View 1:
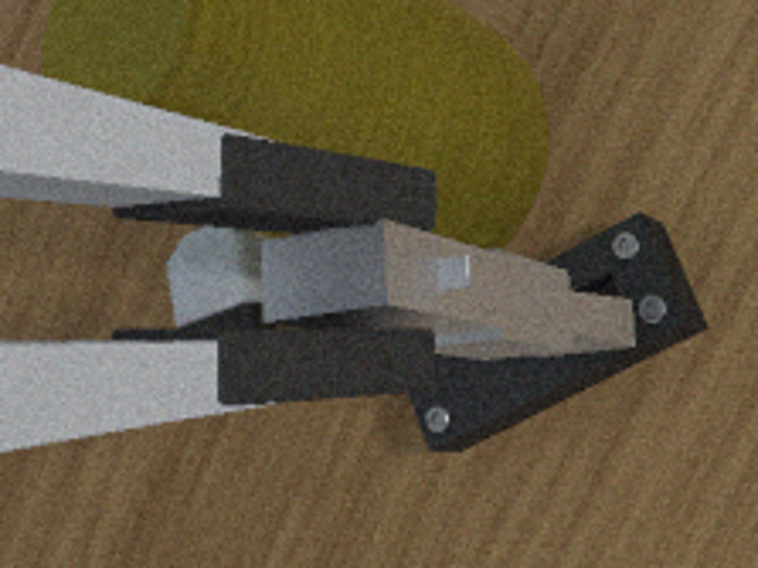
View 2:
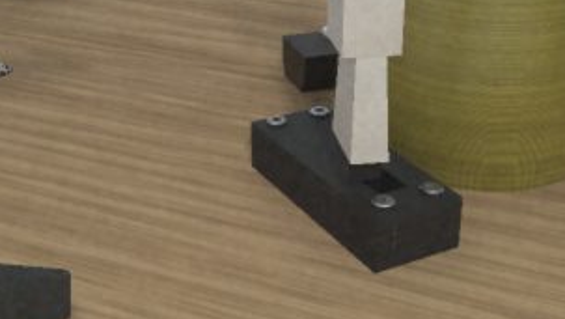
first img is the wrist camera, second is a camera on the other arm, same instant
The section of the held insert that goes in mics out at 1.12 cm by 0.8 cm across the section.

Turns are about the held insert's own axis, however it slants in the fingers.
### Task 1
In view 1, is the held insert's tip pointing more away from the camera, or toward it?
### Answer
Away

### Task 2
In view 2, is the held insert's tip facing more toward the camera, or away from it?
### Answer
Away

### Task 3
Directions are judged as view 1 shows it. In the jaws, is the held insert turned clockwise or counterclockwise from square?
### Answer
Counterclockwise
